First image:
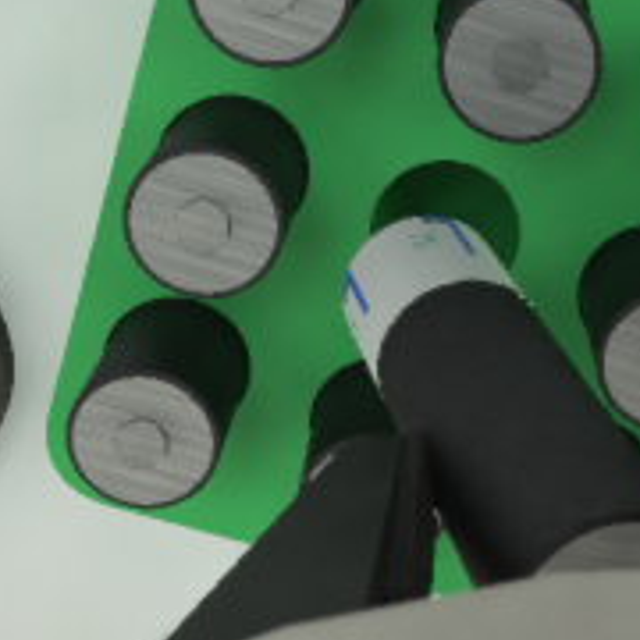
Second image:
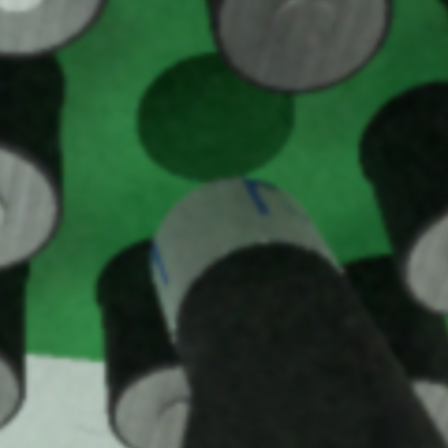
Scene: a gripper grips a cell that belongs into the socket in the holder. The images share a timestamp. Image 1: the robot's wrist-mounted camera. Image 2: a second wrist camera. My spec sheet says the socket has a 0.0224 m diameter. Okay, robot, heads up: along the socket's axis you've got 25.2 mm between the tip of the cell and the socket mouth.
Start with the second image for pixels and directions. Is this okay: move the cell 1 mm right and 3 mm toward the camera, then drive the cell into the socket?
No. Swing the cell's rear end 6 deg left and 16 deg away from the camera, pivoting on its tip. Then make that move, and guide it straight in.
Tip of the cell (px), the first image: (420, 288)
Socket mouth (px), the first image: (445, 233)
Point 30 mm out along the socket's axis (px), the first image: (442, 306)
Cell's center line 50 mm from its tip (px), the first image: (541, 493)
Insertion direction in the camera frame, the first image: [-0.02, -0.30, 0.95]
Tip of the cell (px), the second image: (233, 254)
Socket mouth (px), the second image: (216, 119)
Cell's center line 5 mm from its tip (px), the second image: (241, 270)
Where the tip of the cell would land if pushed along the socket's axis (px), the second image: (213, 136)
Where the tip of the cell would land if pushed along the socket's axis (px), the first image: (424, 228)
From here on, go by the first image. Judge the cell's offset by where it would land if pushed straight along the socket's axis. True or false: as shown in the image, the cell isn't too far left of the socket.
False
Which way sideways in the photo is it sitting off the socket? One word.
left
